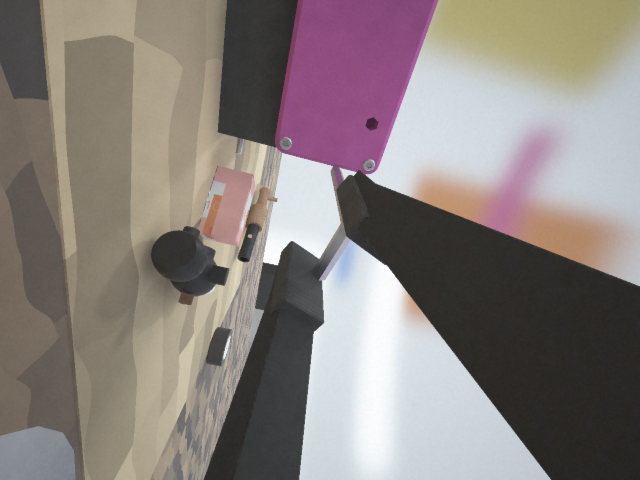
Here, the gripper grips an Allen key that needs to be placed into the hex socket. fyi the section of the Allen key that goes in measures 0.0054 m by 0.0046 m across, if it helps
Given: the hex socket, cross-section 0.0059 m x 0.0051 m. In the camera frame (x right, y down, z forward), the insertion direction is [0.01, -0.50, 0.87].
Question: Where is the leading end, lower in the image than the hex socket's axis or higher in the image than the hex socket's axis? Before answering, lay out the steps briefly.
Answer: Leading end at (335, 170), hex socket at (372, 124)
Gap along the axis ≈ 0.2 mm
Pushed straight in, it lands at (335, 170)
Its miss has a component of 46.6 px toward the bottom of the picture
Scale that way ≈ 2.23 px/mm
Offset = 46.6 / 2.23 = 20.9 mm
Answer: Lower

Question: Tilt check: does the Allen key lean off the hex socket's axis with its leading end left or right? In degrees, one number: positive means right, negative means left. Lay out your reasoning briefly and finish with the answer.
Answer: Leading end at (335, 170)
20 mm back along its center line: (339, 183)
If it were straight, that would be at (337, 184)
The difference has a component of 1.7 px right
At about 2.39 px/mm, that's 1.7 / 2.39 = 0.7 mm
Its back end leans asin(0.7 / 20) = 2° that way, so its leading end points left
Answer: -2

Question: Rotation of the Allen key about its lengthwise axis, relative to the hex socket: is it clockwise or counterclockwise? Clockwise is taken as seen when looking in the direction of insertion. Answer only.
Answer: Clockwise
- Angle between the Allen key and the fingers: 0°
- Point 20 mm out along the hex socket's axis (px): (379, 131)
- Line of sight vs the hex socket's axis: 12°
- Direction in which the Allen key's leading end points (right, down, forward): [-0.02, -0.48, 0.87]
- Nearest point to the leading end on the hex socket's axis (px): (372, 124)
